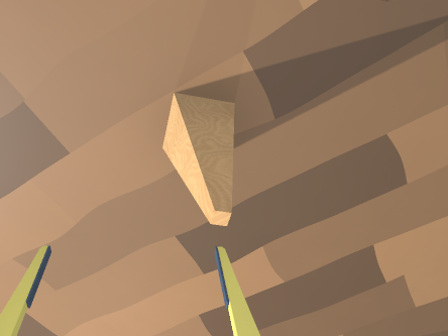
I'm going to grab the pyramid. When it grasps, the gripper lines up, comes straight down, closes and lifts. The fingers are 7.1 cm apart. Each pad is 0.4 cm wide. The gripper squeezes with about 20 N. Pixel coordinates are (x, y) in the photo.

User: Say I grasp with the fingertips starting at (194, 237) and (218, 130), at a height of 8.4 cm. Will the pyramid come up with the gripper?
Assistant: Yes
